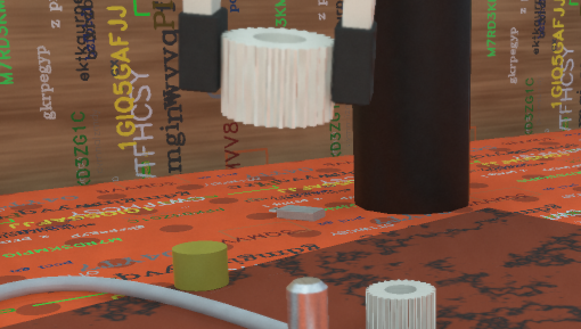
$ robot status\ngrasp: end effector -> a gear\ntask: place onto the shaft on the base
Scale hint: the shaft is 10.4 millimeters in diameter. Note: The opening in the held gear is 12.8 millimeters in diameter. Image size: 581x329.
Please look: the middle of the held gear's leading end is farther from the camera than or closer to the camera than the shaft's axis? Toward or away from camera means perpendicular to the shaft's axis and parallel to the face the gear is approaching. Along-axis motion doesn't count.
farther
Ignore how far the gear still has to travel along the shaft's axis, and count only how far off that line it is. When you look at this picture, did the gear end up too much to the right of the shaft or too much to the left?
left
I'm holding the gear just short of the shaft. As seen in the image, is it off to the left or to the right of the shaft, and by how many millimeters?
To the left, 5.6 mm
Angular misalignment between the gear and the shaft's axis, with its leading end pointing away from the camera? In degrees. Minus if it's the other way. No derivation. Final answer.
7
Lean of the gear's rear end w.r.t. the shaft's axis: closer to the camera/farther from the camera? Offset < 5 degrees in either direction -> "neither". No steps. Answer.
closer
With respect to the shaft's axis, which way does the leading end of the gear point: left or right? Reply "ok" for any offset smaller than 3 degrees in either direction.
left
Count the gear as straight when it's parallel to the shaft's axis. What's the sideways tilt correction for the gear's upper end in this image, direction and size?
Left, 4°
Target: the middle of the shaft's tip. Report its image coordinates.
[306, 281]
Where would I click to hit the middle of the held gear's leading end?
[277, 113]
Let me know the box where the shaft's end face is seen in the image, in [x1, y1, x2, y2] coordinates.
[293, 277, 320, 284]
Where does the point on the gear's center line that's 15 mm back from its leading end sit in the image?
[279, 53]
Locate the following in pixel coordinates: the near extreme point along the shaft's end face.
[307, 284]
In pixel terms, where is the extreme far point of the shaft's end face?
[306, 277]
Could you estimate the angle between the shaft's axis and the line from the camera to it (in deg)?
74 degrees
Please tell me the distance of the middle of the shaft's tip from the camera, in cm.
27.5 cm
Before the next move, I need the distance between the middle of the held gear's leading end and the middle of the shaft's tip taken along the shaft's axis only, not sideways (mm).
41.4 mm
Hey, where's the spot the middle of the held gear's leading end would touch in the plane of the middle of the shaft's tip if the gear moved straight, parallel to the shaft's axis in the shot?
[284, 273]
